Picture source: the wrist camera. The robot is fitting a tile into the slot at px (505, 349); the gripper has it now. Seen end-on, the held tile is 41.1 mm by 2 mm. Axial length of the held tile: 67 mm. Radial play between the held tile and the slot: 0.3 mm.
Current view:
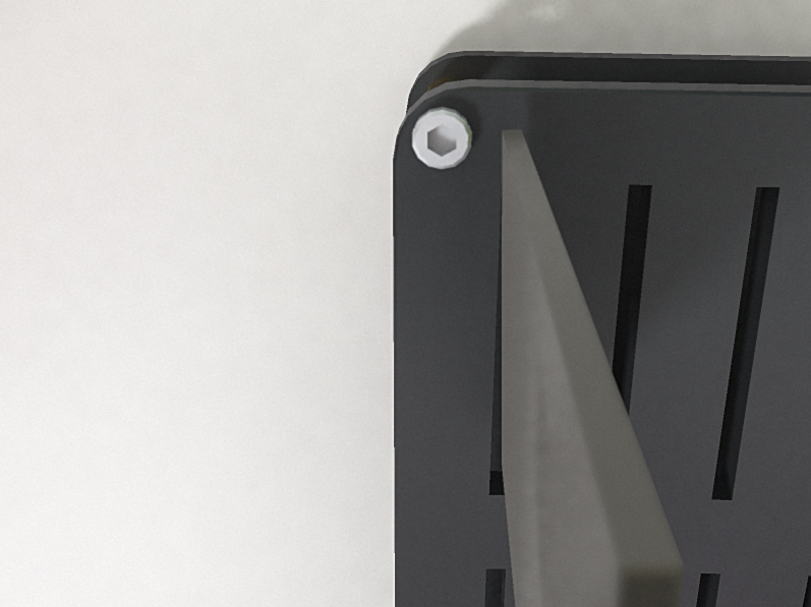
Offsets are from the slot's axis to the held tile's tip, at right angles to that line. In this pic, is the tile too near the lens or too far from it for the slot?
Too near

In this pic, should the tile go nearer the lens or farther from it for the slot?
Farther

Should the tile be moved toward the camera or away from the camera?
away from the camera

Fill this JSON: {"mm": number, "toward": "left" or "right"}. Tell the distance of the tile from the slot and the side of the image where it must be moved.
{"mm": 1.2, "toward": "left"}

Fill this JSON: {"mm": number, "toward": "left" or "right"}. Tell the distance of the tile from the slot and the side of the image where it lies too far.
{"mm": 1.2, "toward": "right"}

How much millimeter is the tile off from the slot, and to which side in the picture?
1.2 mm to the right

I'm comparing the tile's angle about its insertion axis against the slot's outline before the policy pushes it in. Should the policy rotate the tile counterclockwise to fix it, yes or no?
No.

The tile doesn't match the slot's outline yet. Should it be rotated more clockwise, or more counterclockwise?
It should be rotated more clockwise.
